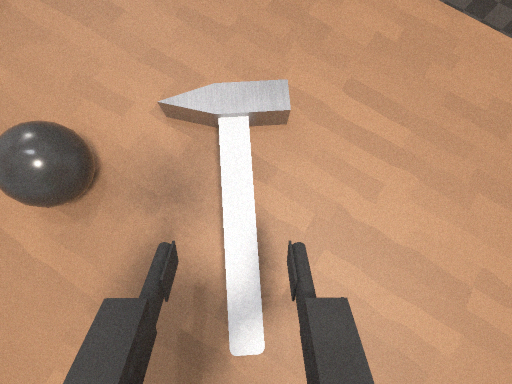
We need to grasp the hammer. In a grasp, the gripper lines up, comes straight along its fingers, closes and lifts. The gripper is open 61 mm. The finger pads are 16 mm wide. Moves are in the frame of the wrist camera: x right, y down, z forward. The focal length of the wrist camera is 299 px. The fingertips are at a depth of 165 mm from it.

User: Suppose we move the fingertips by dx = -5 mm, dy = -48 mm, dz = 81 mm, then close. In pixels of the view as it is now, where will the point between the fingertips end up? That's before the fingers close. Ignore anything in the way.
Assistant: (234, 173)

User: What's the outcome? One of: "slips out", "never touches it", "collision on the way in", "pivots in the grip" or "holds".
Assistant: pivots in the grip

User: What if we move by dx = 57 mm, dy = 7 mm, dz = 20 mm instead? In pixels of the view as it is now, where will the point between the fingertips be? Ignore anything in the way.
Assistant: (327, 255)

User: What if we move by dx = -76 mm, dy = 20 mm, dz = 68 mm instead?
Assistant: (141, 259)

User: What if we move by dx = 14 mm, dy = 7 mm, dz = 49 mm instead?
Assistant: (256, 246)

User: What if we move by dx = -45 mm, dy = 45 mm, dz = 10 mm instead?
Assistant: (157, 324)

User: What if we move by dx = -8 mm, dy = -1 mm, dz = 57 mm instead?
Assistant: (228, 234)

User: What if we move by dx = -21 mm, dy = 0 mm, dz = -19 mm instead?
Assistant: (186, 258)

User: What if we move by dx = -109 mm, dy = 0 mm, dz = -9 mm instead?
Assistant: (23, 254)

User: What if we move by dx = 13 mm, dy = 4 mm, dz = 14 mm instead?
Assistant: (255, 253)
